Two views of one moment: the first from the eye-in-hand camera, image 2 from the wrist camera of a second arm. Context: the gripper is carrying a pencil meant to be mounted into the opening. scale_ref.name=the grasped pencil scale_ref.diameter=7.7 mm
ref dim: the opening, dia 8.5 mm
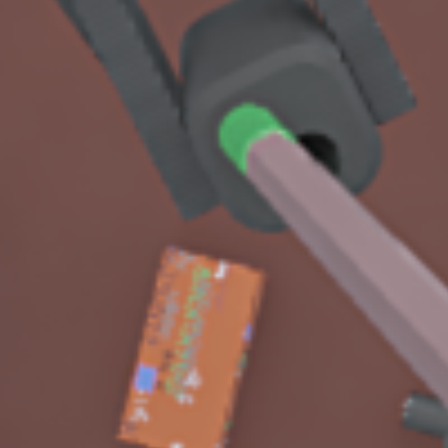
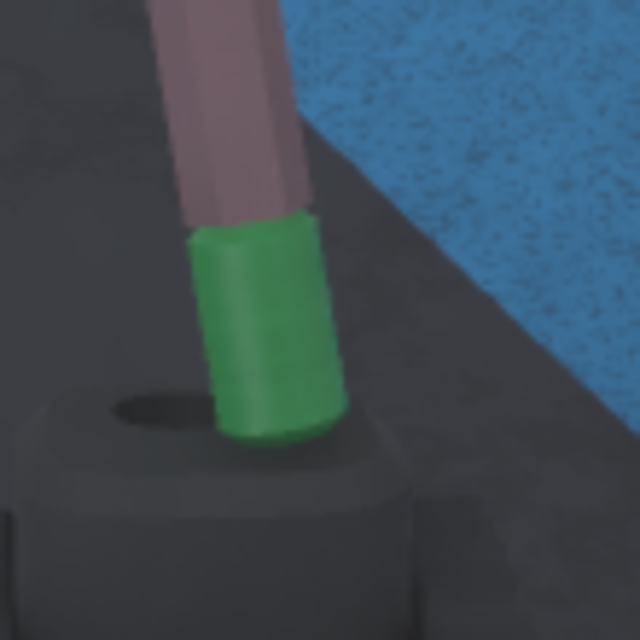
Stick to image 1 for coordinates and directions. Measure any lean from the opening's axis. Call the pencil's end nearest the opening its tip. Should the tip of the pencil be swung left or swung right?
It should be swung right.
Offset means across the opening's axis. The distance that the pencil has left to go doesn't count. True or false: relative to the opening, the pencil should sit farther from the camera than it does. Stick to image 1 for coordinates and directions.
True
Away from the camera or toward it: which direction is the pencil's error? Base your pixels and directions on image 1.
Toward the camera.
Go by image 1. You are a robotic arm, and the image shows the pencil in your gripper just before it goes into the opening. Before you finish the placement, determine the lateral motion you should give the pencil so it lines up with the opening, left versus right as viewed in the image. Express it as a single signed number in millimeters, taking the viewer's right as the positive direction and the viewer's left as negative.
+7.2 mm
